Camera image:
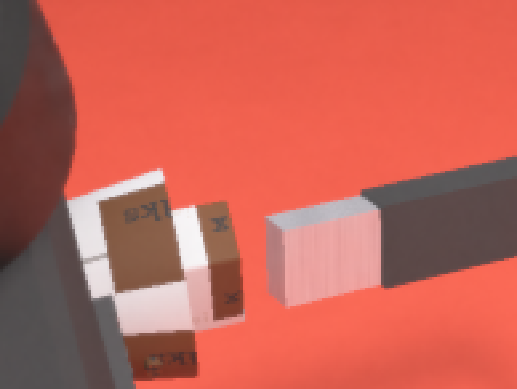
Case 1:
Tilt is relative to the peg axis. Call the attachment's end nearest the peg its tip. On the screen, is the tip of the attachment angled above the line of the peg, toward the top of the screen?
No
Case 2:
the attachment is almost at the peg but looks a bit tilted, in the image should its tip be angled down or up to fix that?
its tip should be angled up.
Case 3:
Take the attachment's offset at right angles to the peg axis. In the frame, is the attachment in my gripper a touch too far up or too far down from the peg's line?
up
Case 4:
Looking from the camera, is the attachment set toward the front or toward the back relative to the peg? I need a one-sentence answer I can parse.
It is set toward the front.
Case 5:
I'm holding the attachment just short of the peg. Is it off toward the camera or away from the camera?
It's off toward the camera.
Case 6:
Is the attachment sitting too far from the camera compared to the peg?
No
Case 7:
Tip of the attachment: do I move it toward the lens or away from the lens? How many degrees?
Away from the lens, 17°
